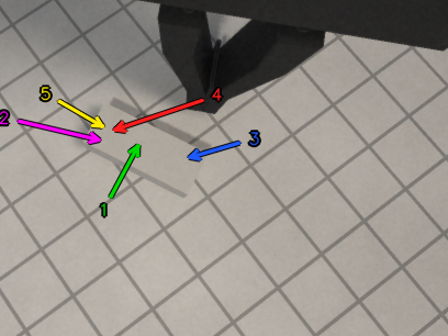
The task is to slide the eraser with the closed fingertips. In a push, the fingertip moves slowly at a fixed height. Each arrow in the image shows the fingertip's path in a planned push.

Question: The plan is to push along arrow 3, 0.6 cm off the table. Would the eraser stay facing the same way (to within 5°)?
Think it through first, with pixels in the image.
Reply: The push goes from (238, 143) to (189, 157).
In the image, it goes mostly left.
The center of mass is at (144, 151).
The push's line passes below the center of mass.
Pushing left, below the center of mass, turns it clockwise.
Answer: No.
